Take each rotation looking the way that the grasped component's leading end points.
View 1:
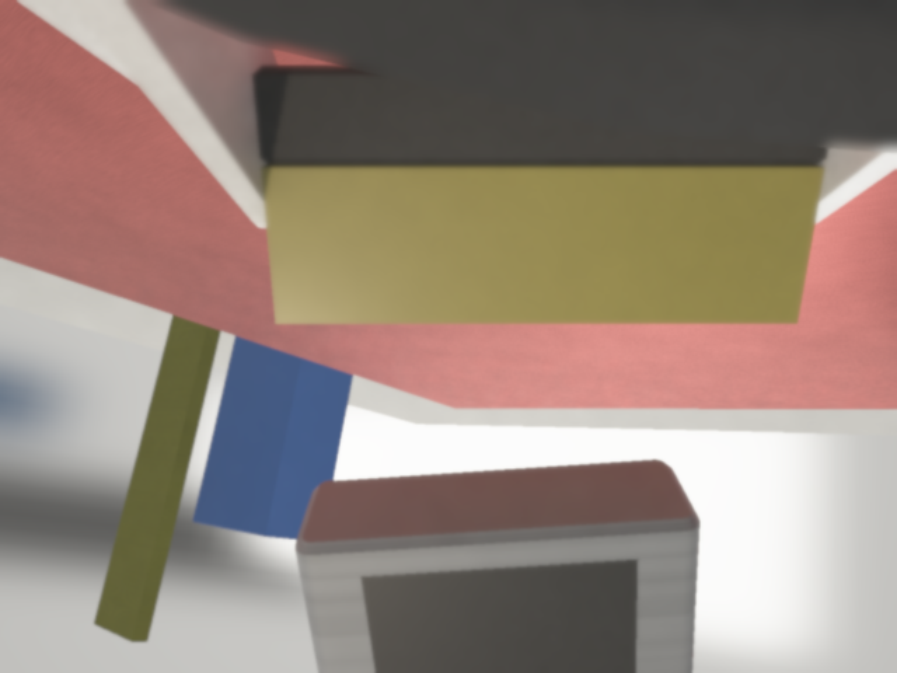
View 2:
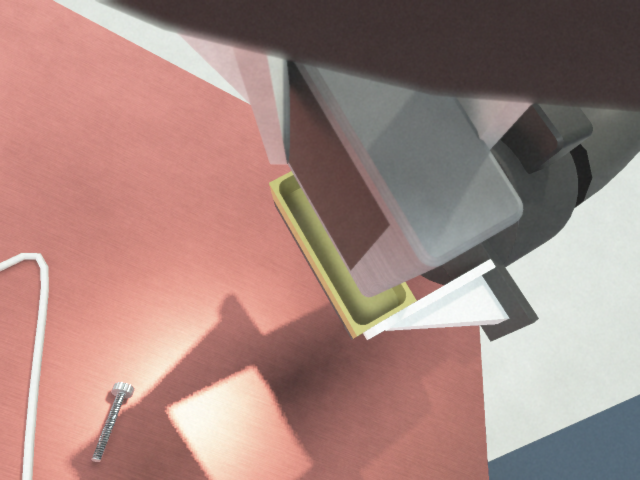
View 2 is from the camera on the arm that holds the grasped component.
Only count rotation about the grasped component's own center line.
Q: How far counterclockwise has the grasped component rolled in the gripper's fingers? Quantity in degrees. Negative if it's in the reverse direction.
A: 29.2
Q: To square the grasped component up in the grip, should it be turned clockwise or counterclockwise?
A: clockwise
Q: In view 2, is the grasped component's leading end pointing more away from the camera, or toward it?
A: away
